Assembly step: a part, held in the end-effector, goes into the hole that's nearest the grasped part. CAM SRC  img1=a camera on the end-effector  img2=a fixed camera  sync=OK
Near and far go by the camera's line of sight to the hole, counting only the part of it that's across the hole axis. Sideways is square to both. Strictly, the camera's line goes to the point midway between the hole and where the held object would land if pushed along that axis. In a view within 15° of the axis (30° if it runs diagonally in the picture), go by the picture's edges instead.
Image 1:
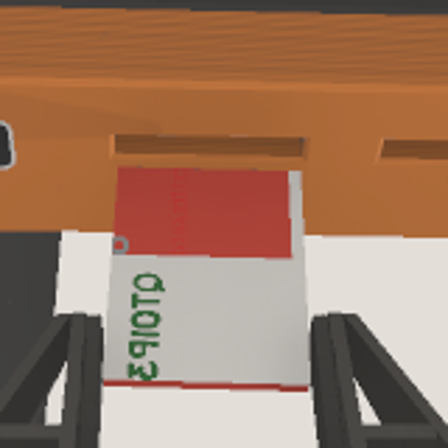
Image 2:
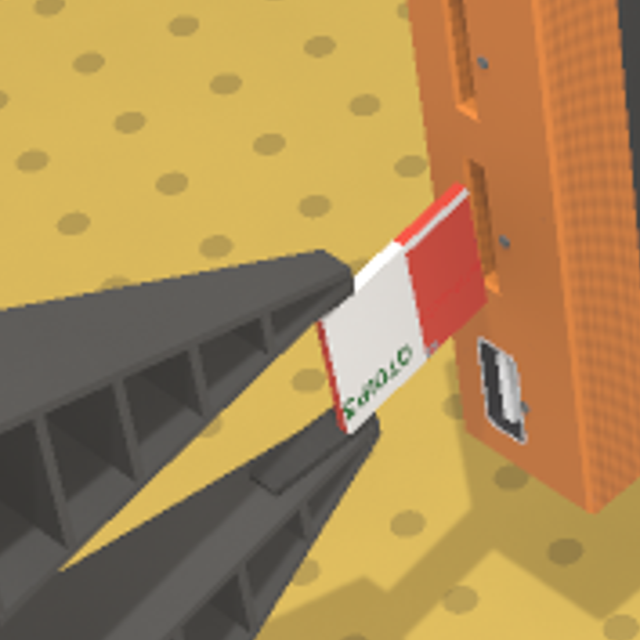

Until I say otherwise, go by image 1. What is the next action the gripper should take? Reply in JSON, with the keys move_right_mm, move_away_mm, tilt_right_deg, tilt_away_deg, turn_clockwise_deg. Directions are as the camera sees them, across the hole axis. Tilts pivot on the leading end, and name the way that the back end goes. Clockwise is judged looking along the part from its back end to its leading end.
{"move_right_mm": 0.1, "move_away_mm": -1.4, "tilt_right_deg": 2, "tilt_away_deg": -5, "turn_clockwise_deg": 1}
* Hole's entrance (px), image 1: (209, 149)
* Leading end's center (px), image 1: (209, 173)
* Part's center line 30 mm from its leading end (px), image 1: (206, 370)
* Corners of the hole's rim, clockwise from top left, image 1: (114, 137), (305, 141), (302, 160), (114, 156)
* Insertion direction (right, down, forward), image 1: [0.00, -0.79, 0.62]
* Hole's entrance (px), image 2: (480, 225)
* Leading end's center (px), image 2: (472, 241)
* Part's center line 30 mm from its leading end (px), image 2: (340, 367)
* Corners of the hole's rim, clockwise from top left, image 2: (465, 159), (481, 169), (496, 290), (480, 280)
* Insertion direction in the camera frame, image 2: [0.66, -0.52, 0.54]
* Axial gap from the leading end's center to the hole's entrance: 0.0031 m
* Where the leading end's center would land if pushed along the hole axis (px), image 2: (487, 230)
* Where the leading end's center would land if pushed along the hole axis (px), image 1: (208, 156)
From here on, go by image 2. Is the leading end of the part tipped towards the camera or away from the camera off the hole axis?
Away
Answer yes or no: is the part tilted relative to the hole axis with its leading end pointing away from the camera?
Yes
